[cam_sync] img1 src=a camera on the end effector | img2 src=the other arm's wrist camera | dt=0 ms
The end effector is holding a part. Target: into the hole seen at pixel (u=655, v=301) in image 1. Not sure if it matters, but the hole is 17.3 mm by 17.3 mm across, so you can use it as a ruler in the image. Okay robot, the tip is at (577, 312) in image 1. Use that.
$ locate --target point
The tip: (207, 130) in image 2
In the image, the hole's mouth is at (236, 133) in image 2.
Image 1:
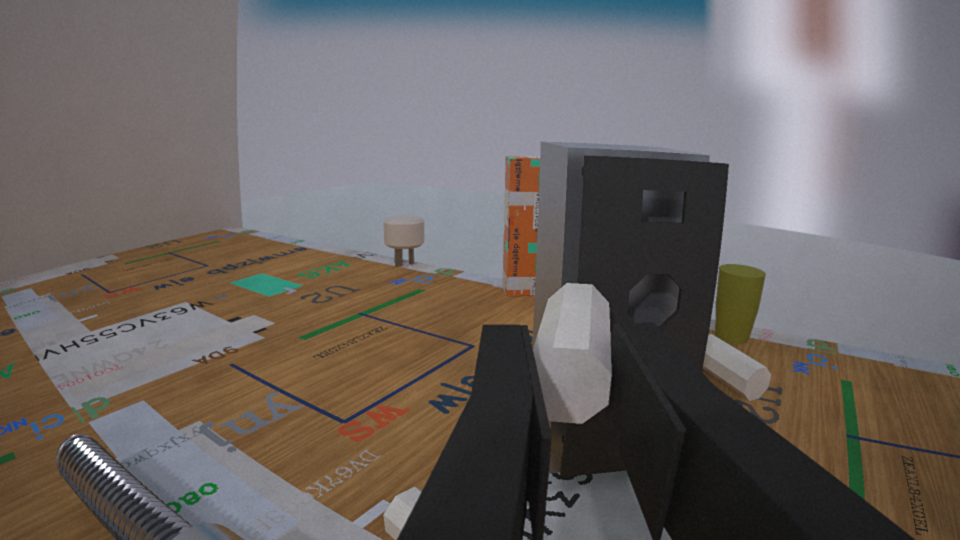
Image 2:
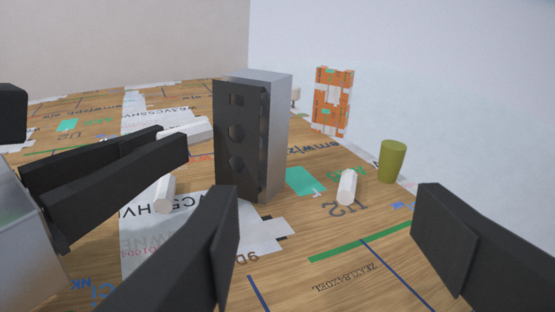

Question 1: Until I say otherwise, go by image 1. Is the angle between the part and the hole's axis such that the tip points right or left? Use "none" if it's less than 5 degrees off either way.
right
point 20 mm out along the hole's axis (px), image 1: (683, 326)
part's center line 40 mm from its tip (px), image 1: (569, 376)
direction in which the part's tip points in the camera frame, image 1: [0.21, -0.26, 0.94]
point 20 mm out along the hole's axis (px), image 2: (222, 142)
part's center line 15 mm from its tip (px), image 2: (192, 134)
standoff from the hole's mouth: 5.9 mm
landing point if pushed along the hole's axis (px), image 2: (211, 128)
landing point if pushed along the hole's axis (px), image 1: (572, 305)
